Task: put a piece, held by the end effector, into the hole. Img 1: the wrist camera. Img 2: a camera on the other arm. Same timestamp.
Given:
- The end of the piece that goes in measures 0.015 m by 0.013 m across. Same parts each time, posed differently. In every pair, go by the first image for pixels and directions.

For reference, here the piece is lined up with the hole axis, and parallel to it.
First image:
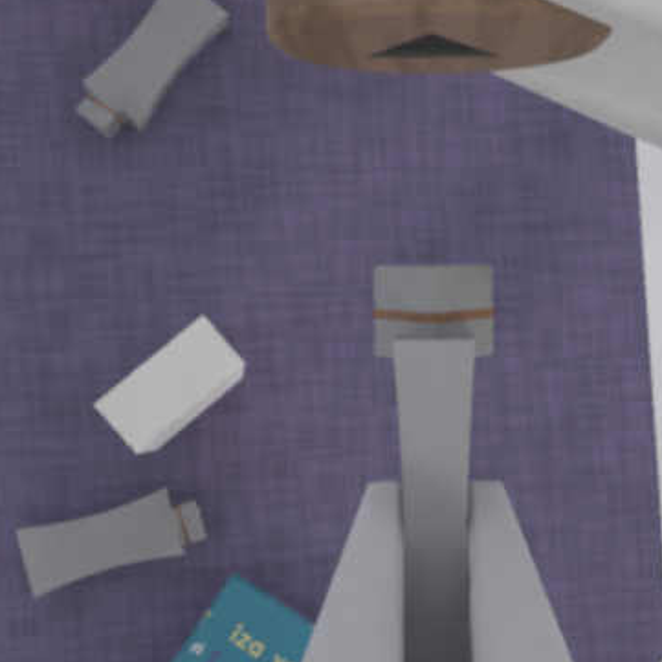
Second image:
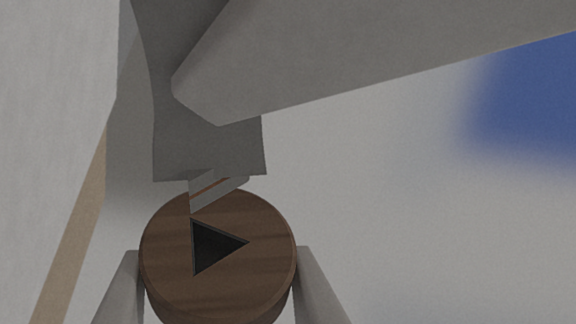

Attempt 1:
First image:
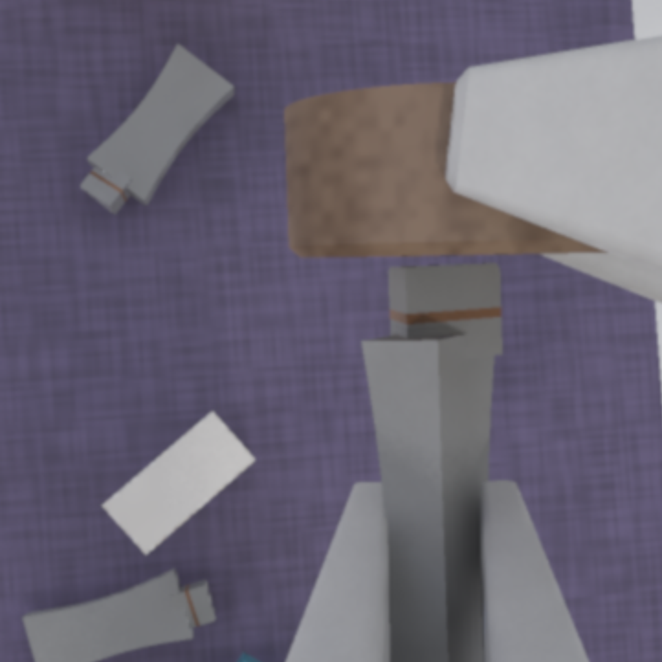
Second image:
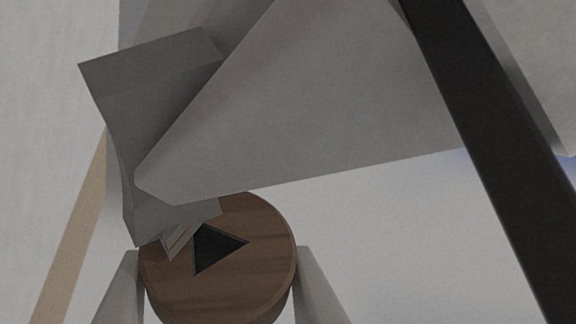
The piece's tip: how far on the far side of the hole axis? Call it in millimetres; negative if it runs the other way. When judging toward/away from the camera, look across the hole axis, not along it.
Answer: 9.0
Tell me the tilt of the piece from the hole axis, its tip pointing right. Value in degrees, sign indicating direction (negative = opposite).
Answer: -1
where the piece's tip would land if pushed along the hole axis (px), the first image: [430, 255]
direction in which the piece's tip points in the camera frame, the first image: [-0.04, -0.99, -0.12]
